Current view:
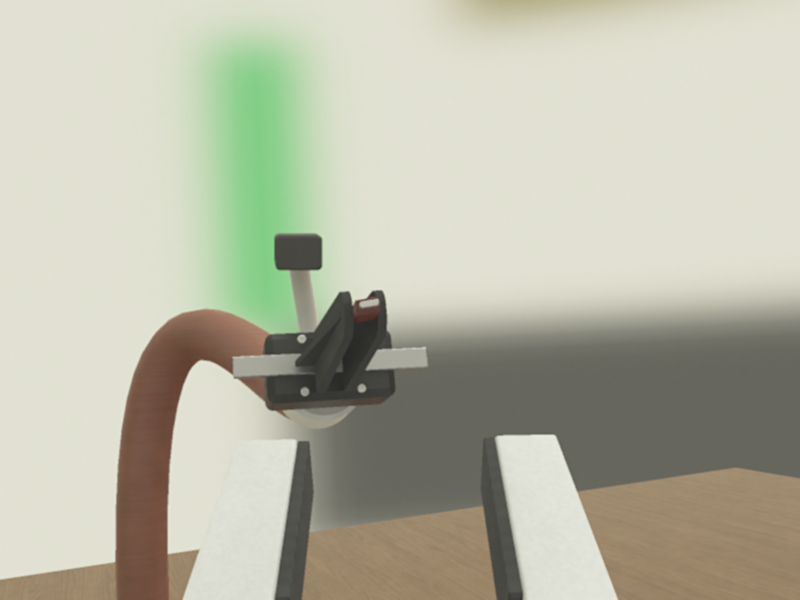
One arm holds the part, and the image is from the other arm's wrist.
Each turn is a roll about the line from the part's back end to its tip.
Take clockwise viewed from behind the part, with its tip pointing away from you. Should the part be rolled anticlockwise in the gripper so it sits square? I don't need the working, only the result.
yes
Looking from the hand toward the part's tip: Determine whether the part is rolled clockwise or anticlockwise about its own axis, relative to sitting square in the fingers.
clockwise
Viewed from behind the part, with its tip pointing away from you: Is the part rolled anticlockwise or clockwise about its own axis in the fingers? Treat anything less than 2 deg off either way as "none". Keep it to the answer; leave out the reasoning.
clockwise
